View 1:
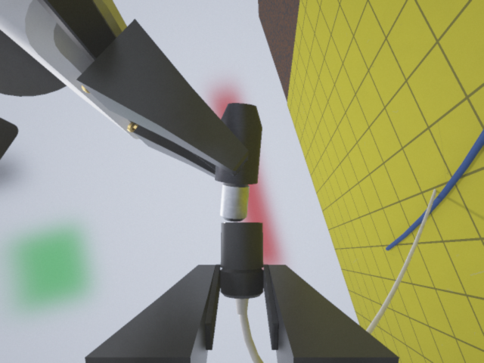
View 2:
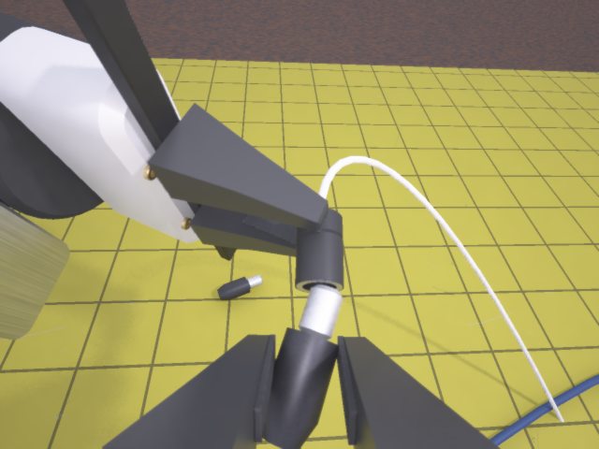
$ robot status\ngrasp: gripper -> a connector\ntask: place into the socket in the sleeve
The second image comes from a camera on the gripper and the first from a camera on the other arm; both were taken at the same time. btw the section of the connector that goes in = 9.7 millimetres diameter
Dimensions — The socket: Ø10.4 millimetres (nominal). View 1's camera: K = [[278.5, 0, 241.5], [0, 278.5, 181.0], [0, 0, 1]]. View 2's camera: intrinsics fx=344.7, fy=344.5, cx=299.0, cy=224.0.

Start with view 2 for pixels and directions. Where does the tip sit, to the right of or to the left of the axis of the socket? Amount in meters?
right, 0.0026 m
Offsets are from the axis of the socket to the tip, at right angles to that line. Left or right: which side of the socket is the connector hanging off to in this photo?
right
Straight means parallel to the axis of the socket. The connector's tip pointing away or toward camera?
toward
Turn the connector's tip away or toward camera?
away
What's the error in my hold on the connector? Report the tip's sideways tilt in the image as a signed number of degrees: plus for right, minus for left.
17°
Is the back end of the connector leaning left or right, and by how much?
Left, 17°
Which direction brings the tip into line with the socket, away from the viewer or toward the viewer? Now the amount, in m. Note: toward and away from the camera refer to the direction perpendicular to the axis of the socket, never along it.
away, 0.0030 m
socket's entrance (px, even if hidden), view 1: (242, 222)
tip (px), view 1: (233, 219)
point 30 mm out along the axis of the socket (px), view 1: (242, 141)
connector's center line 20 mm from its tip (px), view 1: (237, 164)
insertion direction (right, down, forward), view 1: [0.00, 0.98, -0.17]
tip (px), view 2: (328, 289)
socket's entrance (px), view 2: (319, 287)
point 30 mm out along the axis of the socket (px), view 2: (318, 399)
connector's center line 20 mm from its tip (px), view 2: (306, 359)
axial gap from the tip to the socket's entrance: 0.0014 m
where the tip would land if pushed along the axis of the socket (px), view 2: (328, 284)
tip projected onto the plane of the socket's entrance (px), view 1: (233, 223)
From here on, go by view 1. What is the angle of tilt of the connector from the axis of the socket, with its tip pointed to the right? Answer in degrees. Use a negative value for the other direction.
-4
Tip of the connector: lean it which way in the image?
Right
